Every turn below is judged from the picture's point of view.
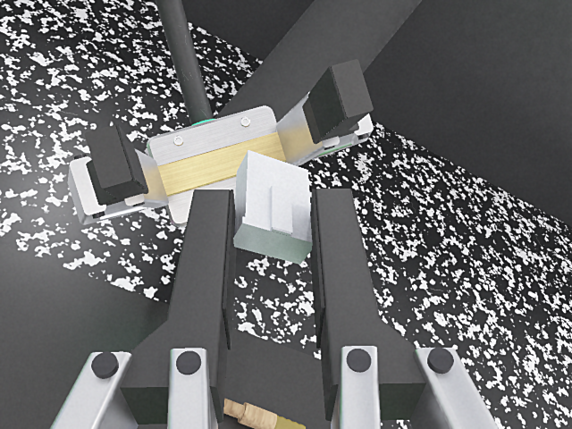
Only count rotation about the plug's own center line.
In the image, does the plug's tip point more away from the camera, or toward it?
Away

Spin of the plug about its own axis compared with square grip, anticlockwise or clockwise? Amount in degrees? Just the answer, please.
Clockwise, 24°

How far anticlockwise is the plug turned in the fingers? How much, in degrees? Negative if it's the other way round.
-24
